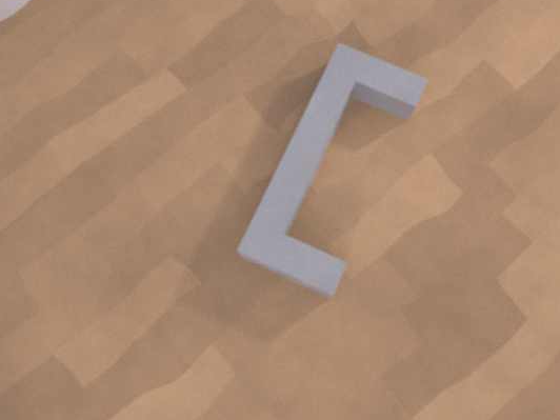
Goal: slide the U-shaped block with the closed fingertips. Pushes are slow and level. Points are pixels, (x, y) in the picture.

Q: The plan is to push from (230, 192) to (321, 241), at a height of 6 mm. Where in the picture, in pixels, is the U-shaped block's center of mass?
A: (320, 161)

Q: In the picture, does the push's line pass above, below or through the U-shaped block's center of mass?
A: Below it

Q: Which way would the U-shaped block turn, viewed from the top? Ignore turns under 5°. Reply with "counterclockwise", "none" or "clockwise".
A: counterclockwise
